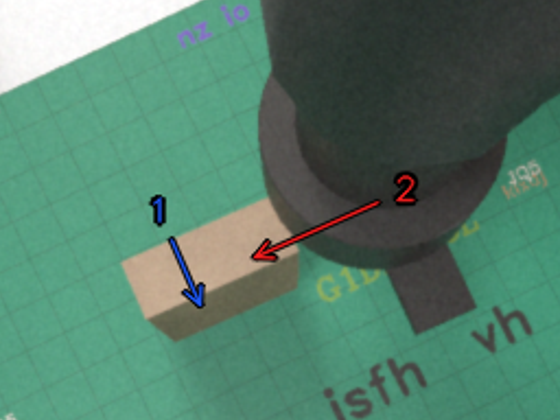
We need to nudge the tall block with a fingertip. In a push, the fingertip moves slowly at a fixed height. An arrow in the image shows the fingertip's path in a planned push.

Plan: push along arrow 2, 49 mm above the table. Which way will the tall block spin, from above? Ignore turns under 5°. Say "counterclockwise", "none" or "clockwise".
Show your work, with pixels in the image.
The push goes from (378, 202) to (255, 257).
In the image, it goes mostly left.
The center of mass is at (219, 276).
The push's line passes through the center of mass.
Pushing left, through the center of mass, slides it with almost no turn.
Answer: none
